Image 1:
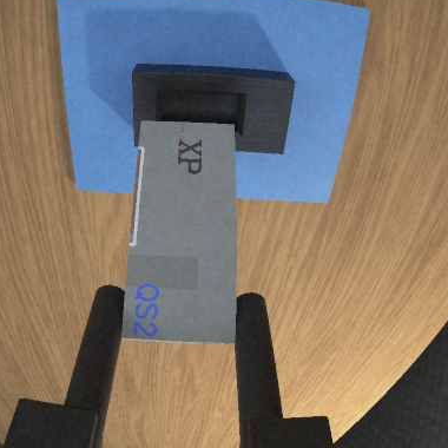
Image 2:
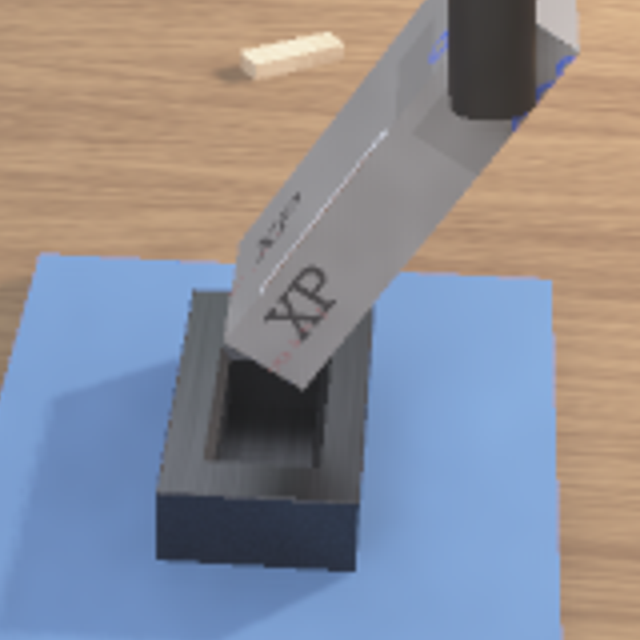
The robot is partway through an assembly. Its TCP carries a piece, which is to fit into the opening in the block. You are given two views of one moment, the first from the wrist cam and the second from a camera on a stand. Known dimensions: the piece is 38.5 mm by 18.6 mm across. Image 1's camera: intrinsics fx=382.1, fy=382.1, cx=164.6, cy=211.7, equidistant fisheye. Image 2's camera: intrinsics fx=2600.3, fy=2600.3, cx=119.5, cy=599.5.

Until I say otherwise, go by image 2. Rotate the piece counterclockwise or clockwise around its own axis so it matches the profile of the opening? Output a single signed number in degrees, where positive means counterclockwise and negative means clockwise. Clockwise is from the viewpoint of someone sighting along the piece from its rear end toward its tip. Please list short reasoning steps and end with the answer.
Across its tip, its midline runs from (230,291) to (308,338)
Matched to the opening, that would run from (230,291) to (308,338)
So it's rolled about 0°
So: 0
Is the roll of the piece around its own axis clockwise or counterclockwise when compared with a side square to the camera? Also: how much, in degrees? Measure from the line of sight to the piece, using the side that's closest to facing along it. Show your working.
Across its tip, its midline runs from (230,291) to (308,338)
Square to the camera, that would run from (233,285) to (306,343)
So it's rolled about 15° counterclockwise
So: 15° counterclockwise
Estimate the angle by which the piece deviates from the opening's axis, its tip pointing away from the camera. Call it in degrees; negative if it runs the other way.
1
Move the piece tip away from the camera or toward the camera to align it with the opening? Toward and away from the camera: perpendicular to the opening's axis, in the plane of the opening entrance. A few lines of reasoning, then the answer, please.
Image 2: tip at (269,314), opening at (269,404)
Image 1: tip at (187,134), opening at (200,113)
Let g be the gap along the axis, d the offset away from image 2's camera, and s the offset to the right in image 2
s ≈ -0.4 mm
In image 2 it looks 17.8 mm out along the axis: 0.84 g + 0.55 d = 17.8
In image 1 it looks -6.0 mm across the axis (right is positive): 1.0 d - 0.02 s = -6.0
Solving: g = 25.1 mm, d = -6.0 mm
So: away
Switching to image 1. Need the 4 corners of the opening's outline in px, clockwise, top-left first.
(160,93), (242,97), (238,133), (160,129)
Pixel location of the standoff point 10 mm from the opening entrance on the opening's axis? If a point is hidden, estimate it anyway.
(200,121)
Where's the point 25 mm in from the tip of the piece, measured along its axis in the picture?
(185,186)
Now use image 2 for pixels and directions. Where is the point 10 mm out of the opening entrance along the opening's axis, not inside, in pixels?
(270,363)
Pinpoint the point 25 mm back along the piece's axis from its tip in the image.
(341,224)
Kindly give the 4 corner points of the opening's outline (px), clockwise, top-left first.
(229,350), (322,355), (311,461), (213,455)
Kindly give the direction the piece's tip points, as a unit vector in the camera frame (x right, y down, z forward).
[-0.52, 0.64, 0.56]
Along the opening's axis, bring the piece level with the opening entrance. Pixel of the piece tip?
(266,420)
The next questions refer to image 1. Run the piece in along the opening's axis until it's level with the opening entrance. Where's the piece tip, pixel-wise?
(188,112)
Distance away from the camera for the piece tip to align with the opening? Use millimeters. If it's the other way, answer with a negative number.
0.3
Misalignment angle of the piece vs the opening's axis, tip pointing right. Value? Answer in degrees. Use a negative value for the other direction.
1
